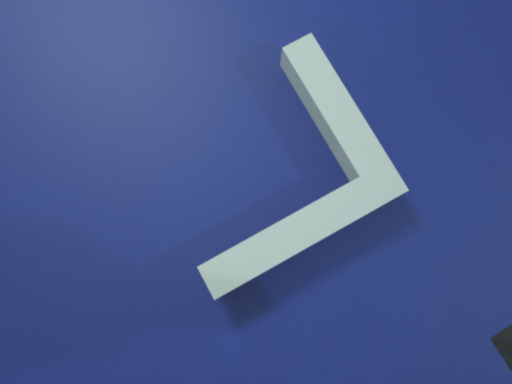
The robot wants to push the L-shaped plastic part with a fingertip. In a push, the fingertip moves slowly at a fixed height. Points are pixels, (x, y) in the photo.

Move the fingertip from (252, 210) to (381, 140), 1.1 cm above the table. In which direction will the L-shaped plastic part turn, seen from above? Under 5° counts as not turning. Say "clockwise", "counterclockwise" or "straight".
straight
